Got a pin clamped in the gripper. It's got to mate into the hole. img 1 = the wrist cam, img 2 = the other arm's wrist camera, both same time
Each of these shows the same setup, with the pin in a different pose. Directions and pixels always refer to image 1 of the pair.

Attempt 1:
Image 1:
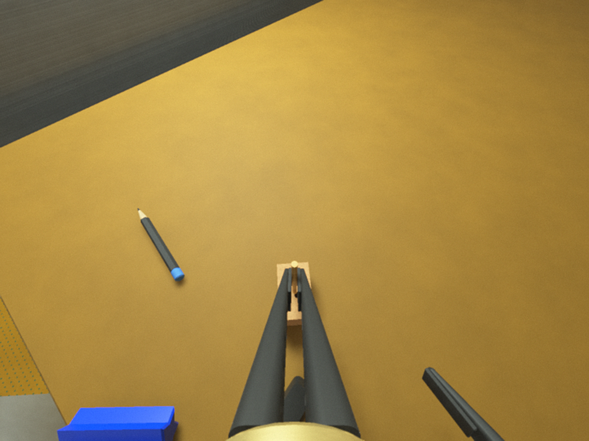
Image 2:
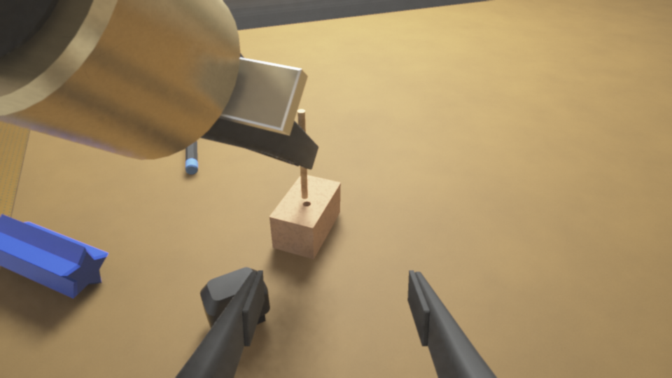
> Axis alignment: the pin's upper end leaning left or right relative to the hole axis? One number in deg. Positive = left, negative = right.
0

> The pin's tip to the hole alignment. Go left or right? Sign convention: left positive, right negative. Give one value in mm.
-2.4

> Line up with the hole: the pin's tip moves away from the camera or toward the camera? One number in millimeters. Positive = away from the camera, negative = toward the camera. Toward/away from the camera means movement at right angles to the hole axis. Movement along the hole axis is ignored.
-2.0
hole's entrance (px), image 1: [297, 295]
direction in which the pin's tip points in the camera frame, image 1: [0.00, 0.54, 0.84]
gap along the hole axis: 3.0 mm

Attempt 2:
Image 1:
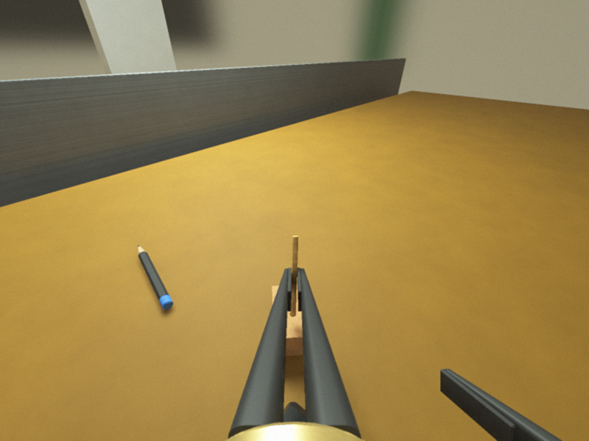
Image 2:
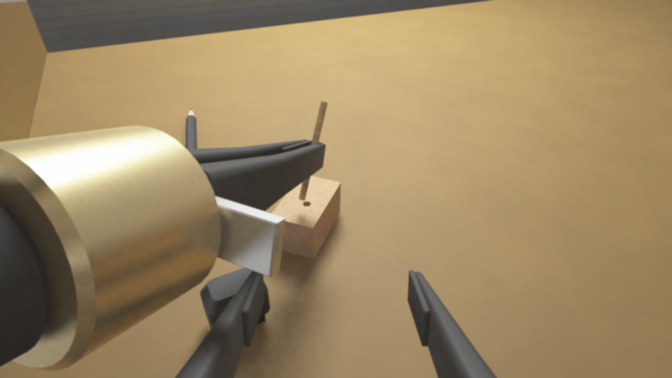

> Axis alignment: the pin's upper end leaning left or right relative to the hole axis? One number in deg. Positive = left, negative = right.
-1

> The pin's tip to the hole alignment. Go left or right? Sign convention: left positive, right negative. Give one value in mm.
0.3

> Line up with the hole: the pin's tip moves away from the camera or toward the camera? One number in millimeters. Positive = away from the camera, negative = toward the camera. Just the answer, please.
6.1
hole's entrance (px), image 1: [293, 313]
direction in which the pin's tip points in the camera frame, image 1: [-0.03, 1.00, 0.08]
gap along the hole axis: 7.9 mm
